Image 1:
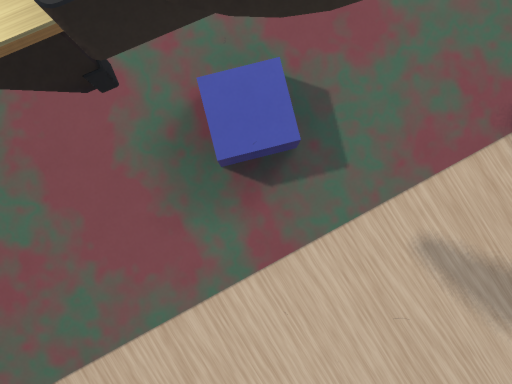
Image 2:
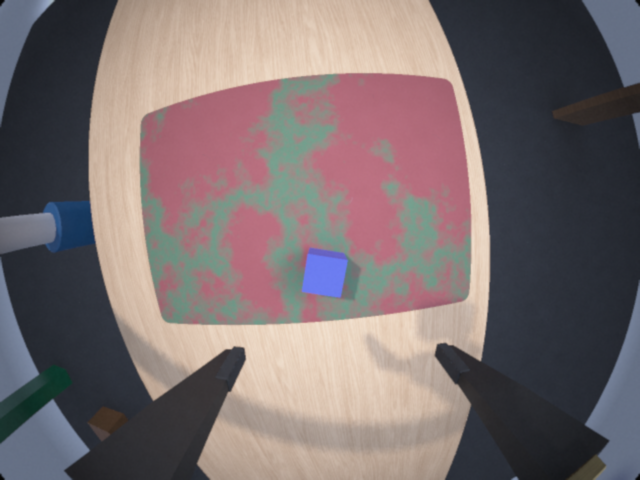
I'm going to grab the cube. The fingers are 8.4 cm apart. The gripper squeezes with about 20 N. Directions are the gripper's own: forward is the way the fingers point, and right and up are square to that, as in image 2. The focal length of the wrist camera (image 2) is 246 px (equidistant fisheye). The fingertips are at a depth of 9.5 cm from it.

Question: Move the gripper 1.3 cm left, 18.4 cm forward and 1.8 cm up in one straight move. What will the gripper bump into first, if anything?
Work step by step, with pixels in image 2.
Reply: Path of the gripper's tip: [343, 357] to [317, 246]
Height above the table: 17.6 cm to -0.8 cm
After 17.7 cm, a finger hits the table at [361, 245].
Answer: The table

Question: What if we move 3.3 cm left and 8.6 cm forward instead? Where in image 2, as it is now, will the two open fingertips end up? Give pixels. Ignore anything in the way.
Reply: [235, 288] and [345, 291]

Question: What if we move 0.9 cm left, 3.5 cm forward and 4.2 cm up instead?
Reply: [241, 245] and [401, 246]

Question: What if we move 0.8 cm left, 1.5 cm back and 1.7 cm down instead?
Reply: [223, 400] and [422, 400]

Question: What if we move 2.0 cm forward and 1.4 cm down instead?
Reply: [259, 355] and [415, 352]

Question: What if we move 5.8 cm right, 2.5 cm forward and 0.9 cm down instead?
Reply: [368, 344] and [494, 329]

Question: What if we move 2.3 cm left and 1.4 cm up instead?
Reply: [194, 321] and [392, 327]

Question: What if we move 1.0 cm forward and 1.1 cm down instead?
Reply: [254, 360] and [422, 357]

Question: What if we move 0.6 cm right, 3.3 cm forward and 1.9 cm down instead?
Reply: [275, 349] and [416, 346]
